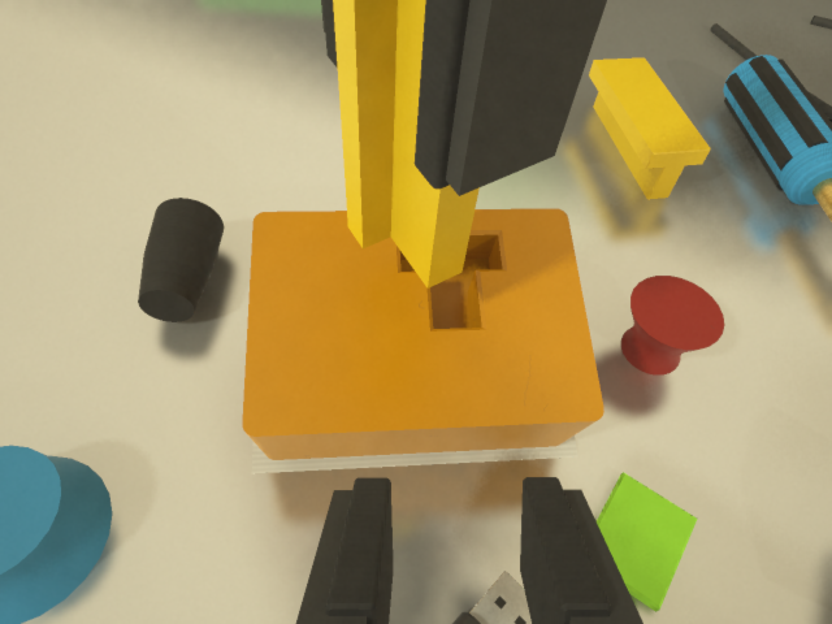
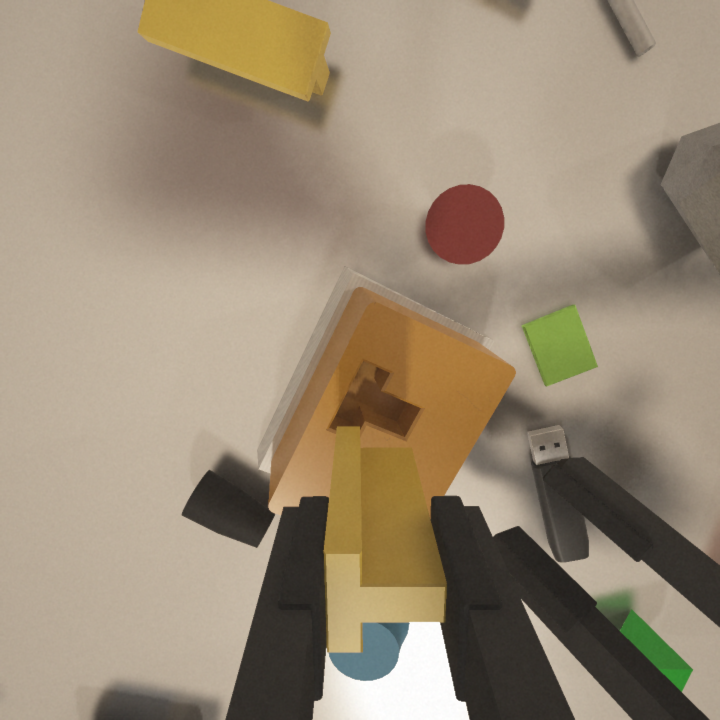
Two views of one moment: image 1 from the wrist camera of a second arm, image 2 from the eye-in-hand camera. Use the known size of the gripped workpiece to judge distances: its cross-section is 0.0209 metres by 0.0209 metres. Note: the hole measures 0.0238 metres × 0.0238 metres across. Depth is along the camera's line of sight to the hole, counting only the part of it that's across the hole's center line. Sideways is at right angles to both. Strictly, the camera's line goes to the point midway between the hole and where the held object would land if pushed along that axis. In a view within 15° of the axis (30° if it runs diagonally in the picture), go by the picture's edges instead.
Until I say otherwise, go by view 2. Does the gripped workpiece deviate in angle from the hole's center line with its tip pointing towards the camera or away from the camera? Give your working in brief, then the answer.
Tip at (374, 460)
50 mm back along its center line: (383, 581)
If it were straight, that would be at (420, 592)
The difference has a component of 21.5 px towards the camera
At about 4.29 px/mm, that's 21.5 / 4.29 = 5.0 mm
Its rear end leans asin(5.0 / 50) = 6° that way, so its tip points away from the camera
Final answer: Away

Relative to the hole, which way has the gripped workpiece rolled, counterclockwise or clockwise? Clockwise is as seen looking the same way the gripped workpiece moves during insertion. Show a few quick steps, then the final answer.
Across its tip, its midline runs from (337, 460) to (411, 459)
Matched to the hole, that would run from (341, 444) to (407, 475)
So it's rolled about 27° counterclockwise
Final answer: Counterclockwise

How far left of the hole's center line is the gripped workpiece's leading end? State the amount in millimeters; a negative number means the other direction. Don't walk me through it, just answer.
7.1

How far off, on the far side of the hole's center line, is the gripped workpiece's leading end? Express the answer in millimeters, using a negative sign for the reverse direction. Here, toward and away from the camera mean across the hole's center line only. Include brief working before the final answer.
View 2: tip at (374, 460), hole at (380, 410)
View 1: tip at (417, 244), hole at (453, 278)
Let g be the gap along the axis, d the offset away from view 2's camera, and s the offset to the right in view 2
s ≈ -7.1 mm
In view 2 it looks 12.1 mm out along the axis: 0.43 g + 0.9 d + 0.05 s = 12.1
In view 1 it looks 4.6 mm out along the axis: 0.46 g - 0.81 d - 0.35 s = 4.6
Solving: g = 15.7 mm, d = 6.3 mm
Final answer: 6.3
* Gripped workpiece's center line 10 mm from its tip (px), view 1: (420, 211)
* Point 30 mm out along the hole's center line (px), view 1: (475, 205)
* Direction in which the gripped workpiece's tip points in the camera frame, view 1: [-0.05, 0.52, 0.85]
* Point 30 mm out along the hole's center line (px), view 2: (402, 457)
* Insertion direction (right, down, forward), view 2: [-0.12, -0.30, 0.95]
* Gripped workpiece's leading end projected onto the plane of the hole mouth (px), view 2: (366, 435)
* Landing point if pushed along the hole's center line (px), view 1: (412, 278)

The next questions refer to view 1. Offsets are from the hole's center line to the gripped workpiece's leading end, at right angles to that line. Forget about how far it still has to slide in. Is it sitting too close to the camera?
Yes

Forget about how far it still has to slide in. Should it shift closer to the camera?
No
